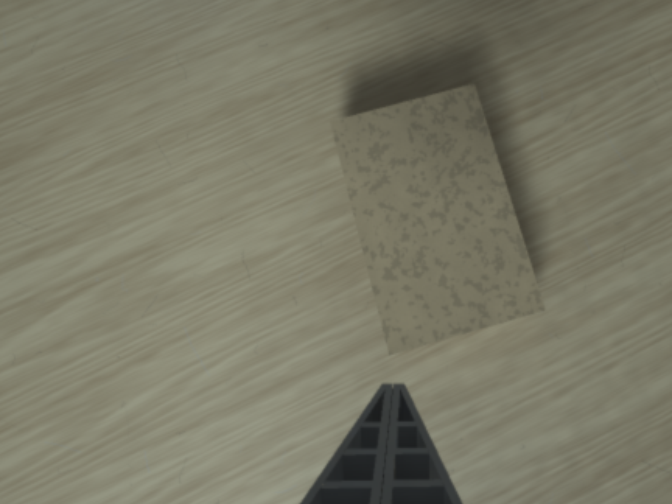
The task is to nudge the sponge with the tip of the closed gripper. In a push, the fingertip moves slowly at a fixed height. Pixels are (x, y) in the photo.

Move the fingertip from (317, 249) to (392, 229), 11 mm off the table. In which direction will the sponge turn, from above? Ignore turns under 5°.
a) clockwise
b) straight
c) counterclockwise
b

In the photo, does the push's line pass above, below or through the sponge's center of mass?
Through it

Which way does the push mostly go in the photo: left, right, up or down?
right
